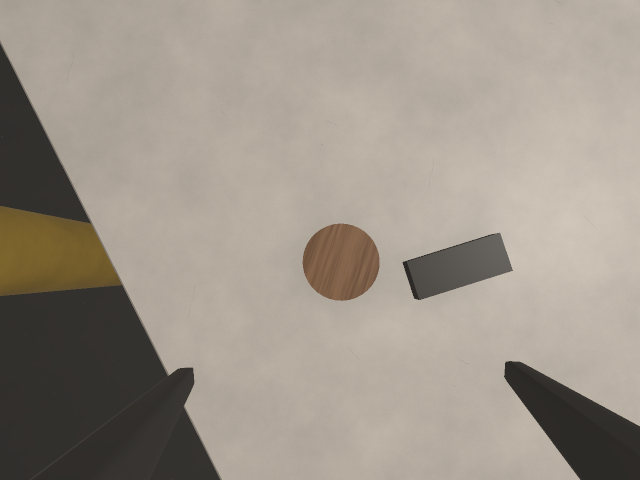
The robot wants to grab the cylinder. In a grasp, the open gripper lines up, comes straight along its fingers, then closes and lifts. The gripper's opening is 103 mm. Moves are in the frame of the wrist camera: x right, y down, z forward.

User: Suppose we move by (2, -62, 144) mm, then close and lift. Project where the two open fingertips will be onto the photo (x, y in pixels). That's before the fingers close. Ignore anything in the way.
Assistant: (263, 214) and (411, 212)

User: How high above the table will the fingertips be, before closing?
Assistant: 47 mm

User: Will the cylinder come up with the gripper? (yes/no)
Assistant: no

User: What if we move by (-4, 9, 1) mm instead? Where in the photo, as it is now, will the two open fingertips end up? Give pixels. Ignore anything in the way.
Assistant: (184, 400) and (491, 394)

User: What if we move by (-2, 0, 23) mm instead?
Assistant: (207, 355) and (472, 350)

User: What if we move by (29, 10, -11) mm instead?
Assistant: (277, 422) and (616, 416)

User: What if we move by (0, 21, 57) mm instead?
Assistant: (232, 378) and (448, 373)
